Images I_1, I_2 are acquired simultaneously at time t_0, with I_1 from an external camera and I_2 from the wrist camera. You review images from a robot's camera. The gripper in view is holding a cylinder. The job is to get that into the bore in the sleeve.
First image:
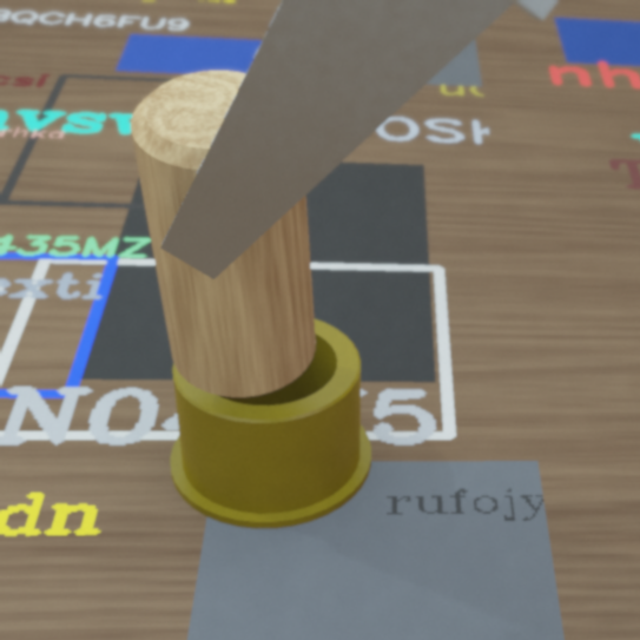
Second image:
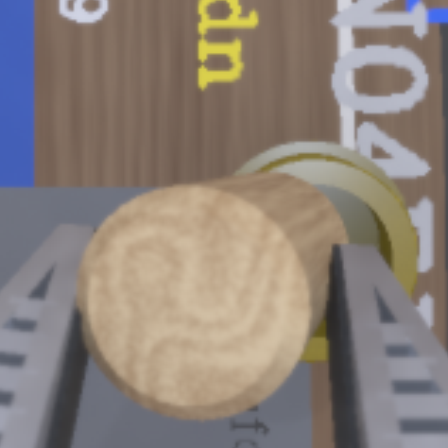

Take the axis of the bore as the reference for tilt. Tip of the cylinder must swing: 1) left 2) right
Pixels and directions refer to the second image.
1
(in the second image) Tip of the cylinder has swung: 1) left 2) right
2
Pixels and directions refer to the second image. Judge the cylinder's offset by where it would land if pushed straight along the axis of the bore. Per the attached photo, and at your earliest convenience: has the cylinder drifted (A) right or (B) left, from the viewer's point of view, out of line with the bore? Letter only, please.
B
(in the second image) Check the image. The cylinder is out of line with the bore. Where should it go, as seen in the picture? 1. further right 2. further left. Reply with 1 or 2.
1
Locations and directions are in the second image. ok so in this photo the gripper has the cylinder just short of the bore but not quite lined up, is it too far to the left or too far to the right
too far to the left
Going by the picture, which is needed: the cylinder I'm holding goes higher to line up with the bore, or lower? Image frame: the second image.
lower
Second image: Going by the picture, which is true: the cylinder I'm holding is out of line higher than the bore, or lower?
higher
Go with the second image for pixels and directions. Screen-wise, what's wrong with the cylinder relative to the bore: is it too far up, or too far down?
It's too far up on the screen.
